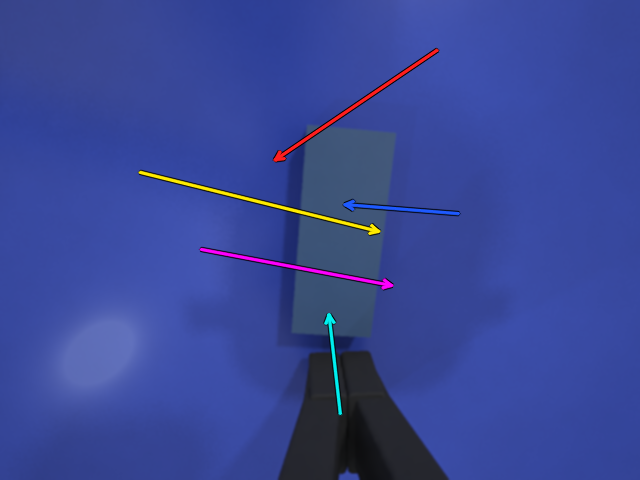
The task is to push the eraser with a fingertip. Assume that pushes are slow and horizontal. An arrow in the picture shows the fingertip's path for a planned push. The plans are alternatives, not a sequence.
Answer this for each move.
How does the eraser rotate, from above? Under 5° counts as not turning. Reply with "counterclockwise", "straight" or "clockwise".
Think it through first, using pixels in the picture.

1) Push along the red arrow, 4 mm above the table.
Center of mass: (338, 233)
Path: (436, 50) to (275, 159)
Looking along the push, its line passes 27 mm right of the center of mass.
Pushing on the right turns it counterclockwise.
Answer: counterclockwise

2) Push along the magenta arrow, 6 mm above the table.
Center of mass: (338, 233)
Path: (201, 249) to (391, 285)
Looking along the push, its line passes 12 mm right of the center of mass.
Pushing on the right turns it counterclockwise.
Answer: counterclockwise
